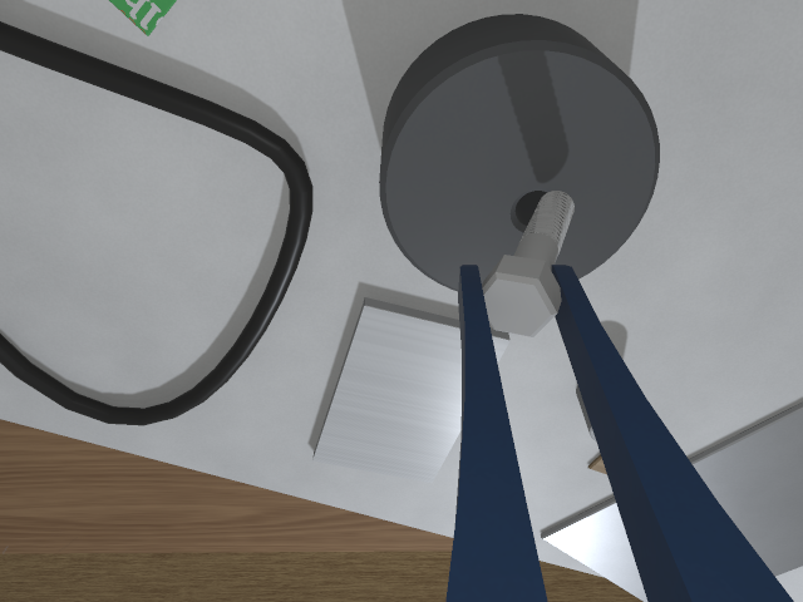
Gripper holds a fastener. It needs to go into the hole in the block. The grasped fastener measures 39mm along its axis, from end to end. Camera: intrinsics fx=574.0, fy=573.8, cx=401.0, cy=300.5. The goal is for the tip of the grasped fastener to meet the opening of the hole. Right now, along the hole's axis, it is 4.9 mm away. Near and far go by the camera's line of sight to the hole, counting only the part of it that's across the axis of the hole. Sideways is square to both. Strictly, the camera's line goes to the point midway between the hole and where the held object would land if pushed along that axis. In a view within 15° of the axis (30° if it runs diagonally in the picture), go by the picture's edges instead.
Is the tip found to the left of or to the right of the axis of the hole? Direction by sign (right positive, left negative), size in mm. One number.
4.5

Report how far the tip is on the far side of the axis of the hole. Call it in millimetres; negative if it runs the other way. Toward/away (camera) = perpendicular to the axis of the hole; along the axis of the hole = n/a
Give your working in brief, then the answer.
Tip at (556, 206), hole at (536, 211)
Gap along the axis ≈ 4.9 mm
Pushed straight in, it lands at (552, 196)
Its miss has a component of 7.8 px to the near side
Scale that way ≈ 3.77 px/mm
Offset = 7.8 / 3.77 = 2.1 mm
Answer: -2.1

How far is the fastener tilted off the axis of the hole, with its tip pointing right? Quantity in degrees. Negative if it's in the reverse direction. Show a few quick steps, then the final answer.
Tip at (556, 206)
30 mm back along its center line: (526, 279)
If it were straight, that would be at (593, 284)
The difference has a component of 59.5 px left
At about 5.72 px/mm, that's 59.5 / 5.72 = 10.4 mm
Its tail end leans asin(10.4 / 30) = 20° that way, so its tip points right
Answer: 20
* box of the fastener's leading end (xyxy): [539, 190, 574, 221]
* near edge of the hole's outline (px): (529, 195)
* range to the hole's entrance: 13.8 cm
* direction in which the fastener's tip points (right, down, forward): [0.38, -0.57, 0.73]
